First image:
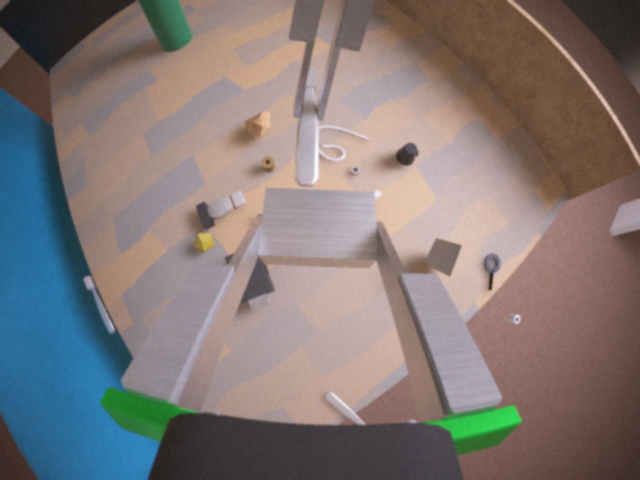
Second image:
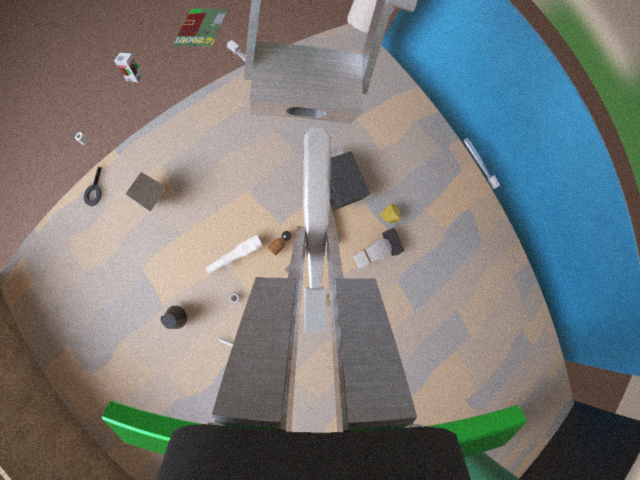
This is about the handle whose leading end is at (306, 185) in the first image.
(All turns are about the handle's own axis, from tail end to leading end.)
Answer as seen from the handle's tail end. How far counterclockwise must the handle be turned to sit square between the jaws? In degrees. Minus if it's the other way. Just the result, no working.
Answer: +10
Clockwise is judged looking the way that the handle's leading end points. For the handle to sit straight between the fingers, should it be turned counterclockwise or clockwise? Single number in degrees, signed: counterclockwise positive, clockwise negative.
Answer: +10
